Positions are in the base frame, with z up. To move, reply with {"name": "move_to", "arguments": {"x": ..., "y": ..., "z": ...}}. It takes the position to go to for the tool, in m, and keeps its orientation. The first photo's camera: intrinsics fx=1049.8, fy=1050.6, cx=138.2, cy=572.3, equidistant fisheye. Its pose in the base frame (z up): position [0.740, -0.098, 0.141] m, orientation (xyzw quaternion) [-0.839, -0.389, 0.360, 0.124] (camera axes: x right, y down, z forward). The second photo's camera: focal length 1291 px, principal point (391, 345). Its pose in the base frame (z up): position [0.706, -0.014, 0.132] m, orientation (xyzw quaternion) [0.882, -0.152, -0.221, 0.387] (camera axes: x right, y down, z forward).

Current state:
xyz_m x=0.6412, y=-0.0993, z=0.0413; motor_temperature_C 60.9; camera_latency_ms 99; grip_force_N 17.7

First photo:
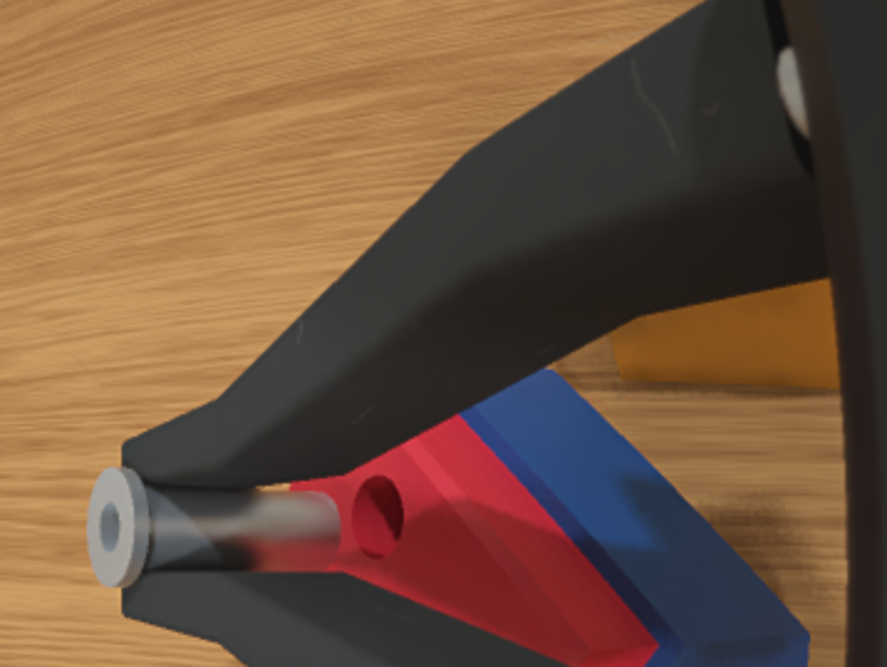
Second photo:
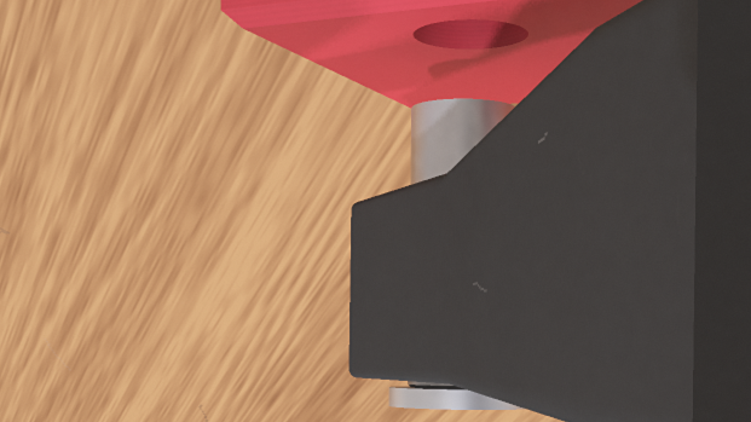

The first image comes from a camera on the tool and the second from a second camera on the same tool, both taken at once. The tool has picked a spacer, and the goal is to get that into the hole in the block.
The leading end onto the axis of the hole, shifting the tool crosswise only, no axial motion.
{"name": "move_to", "arguments": {"x": 0.6443, "y": -0.0960, "z": 0.0445}}
